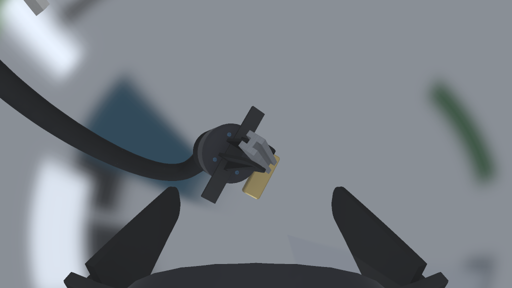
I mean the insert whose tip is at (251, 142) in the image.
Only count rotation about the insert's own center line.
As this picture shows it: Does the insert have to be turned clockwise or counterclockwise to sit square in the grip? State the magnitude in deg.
8° counterclockwise
